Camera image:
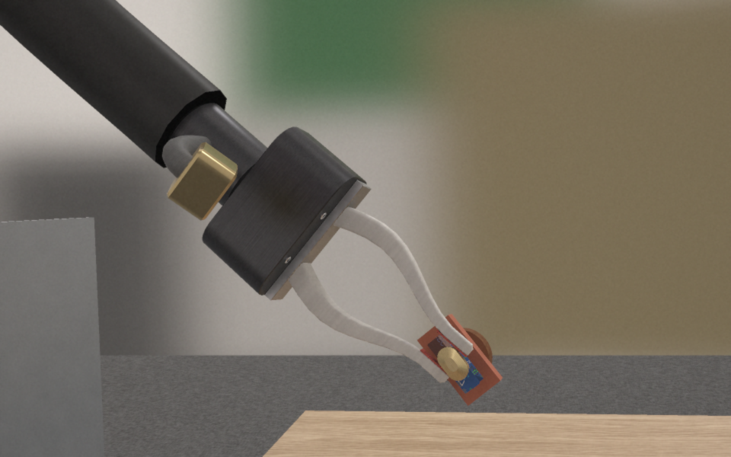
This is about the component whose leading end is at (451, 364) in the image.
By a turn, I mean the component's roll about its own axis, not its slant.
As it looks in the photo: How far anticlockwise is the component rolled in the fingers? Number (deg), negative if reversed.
-11
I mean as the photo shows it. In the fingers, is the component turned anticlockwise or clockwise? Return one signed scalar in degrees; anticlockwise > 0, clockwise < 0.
-11
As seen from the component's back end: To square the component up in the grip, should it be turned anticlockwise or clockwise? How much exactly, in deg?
11° clockwise
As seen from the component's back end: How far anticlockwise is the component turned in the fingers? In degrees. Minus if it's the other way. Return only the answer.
11
